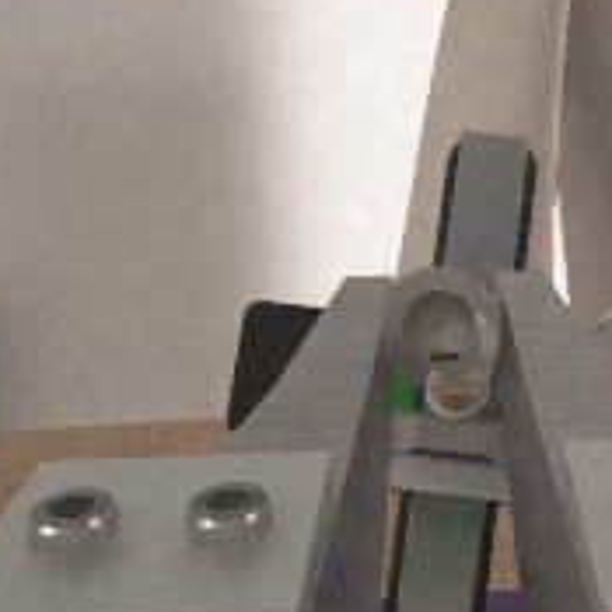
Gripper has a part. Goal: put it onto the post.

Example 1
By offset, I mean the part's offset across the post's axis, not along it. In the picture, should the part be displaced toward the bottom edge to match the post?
Yes

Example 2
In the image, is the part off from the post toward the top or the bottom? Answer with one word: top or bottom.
top

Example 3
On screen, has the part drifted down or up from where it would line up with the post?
Up
